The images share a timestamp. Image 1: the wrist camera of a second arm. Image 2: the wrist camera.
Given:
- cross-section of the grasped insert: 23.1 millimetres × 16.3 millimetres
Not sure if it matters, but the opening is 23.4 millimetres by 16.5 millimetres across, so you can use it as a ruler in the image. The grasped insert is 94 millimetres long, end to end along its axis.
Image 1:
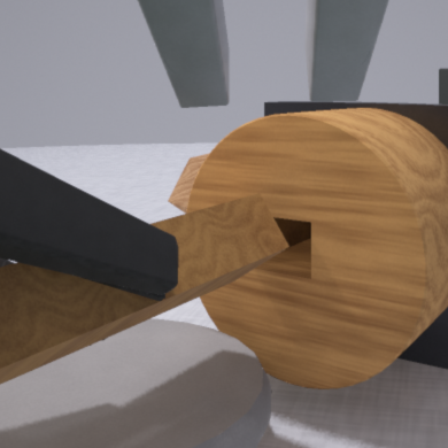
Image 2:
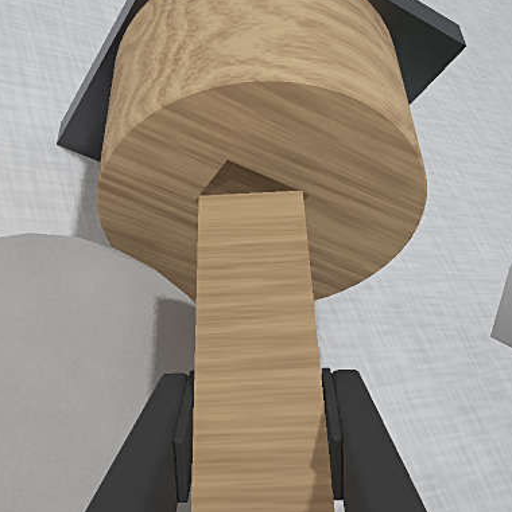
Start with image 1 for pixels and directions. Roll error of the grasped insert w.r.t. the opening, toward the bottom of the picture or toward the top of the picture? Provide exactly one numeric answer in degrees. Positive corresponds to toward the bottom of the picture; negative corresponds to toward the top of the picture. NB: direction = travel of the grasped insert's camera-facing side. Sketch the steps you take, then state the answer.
Across its leading end, its midline runs from [232, 213] to [260, 265]
Matched to the opening, that would run from [245, 210] to [246, 267]
So it's rolled about 34° toward the top of the picture
Final answer: -34

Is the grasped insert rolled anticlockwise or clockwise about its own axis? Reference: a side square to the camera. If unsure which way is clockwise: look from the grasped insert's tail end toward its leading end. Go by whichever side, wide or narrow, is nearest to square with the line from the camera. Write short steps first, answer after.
Across its leading end, its midline runs from [232, 213] to [260, 265]
Square to the camera, that would run from [235, 211] to [256, 266]
So it's rolled about 11° anticlockwise
Final answer: anticlockwise

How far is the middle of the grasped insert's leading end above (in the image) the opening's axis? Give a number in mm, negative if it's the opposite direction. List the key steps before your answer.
Leading end at [246, 239], opening at [276, 245]
Gap along the axis ≈ 10.9 mm
Pushed straight in, it lands at [268, 230]
Its miss has a component of 16.5 px toward the top of the picture
Scale that way ≈ 3.46 px/mm
Offset = 16.5 / 3.46 = 4.8 mm
Final answer: 4.8

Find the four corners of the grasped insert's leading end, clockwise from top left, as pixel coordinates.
[206, 232], [259, 193], [289, 246], [233, 281]

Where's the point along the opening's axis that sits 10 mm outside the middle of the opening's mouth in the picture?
[256, 253]

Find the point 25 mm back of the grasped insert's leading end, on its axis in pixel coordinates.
[184, 261]

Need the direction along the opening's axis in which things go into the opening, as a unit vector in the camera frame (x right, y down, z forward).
[0.57, -0.22, 0.79]

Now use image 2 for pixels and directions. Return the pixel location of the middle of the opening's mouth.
[251, 198]

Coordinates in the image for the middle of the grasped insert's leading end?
[252, 217]

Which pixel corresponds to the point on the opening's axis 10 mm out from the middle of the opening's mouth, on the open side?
[252, 229]

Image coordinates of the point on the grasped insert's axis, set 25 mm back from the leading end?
[255, 305]

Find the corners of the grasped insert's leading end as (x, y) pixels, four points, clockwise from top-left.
[198, 195], [302, 190], [301, 238], [205, 243]

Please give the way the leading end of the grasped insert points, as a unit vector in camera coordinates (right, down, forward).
[-0.02, -0.77, 0.64]

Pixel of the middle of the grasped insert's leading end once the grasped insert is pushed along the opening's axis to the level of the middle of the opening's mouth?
[250, 184]
